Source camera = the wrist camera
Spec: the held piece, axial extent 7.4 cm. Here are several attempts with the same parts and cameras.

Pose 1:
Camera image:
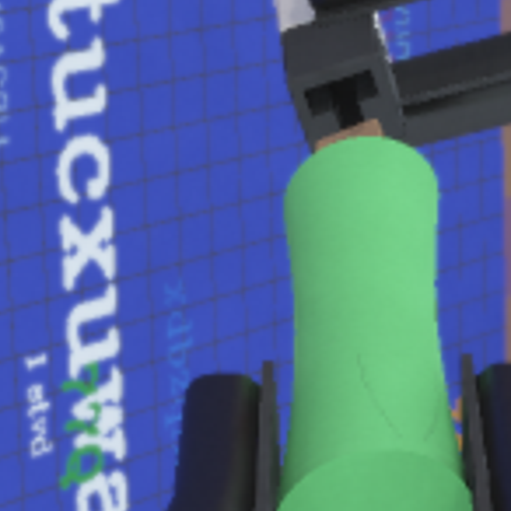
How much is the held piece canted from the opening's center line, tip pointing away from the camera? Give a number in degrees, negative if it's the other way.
5

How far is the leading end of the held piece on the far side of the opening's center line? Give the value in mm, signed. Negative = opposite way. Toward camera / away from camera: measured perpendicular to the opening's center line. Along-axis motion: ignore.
1.4

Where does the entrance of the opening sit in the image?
(347, 110)

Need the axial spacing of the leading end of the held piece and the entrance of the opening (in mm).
7.8 mm

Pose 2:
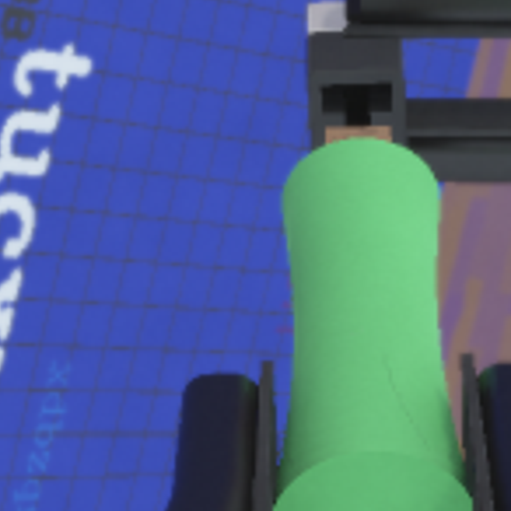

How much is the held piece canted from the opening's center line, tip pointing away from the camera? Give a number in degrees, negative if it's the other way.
0

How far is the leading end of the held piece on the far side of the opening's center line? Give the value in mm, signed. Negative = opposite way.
0.0

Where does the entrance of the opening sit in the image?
(357, 117)

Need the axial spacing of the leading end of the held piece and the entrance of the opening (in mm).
11.2 mm

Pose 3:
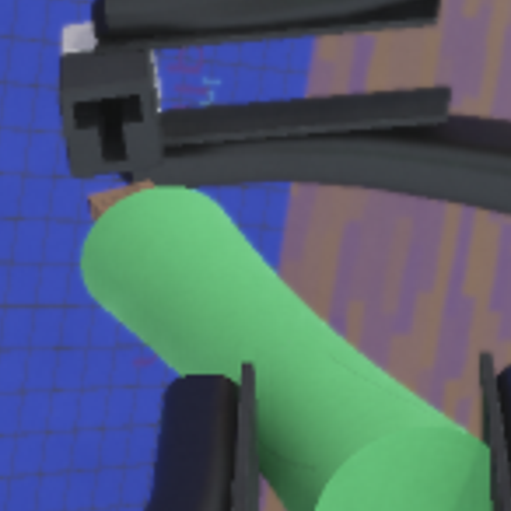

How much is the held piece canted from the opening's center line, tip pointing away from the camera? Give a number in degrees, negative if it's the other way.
4

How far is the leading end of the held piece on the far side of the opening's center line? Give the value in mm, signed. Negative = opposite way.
0.7

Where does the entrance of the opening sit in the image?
(110, 130)

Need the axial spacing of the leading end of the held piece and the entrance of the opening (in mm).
23.3 mm

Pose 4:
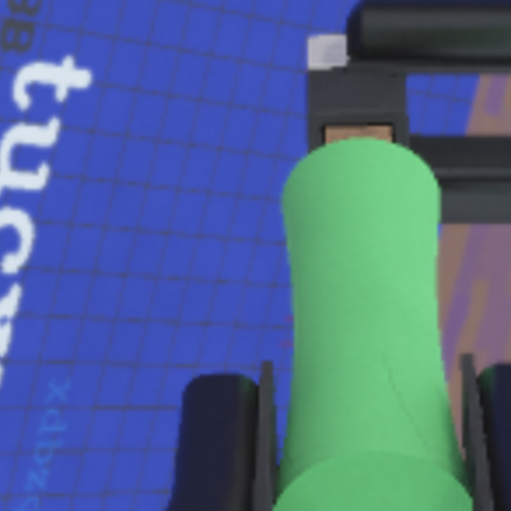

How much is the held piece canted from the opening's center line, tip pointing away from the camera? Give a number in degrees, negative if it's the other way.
0

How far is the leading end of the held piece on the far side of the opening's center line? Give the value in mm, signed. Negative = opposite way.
-0.2

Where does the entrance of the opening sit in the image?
(358, 158)

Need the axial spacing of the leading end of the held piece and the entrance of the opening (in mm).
0.2 mm

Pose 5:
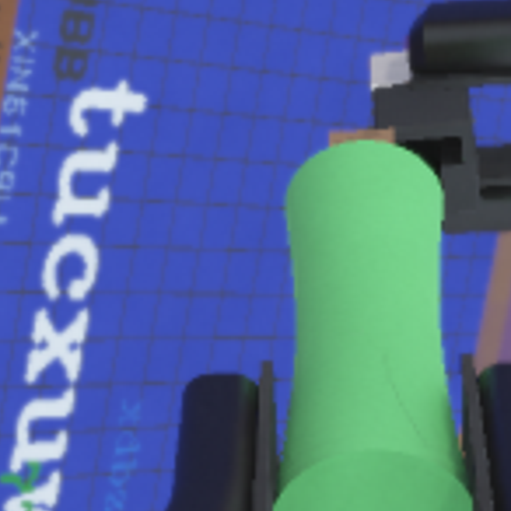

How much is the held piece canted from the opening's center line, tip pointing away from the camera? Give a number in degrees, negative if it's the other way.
0

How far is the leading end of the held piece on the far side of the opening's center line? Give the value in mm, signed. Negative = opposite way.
-3.1

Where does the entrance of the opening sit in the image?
(428, 172)

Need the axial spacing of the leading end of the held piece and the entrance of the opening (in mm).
3.1 mm
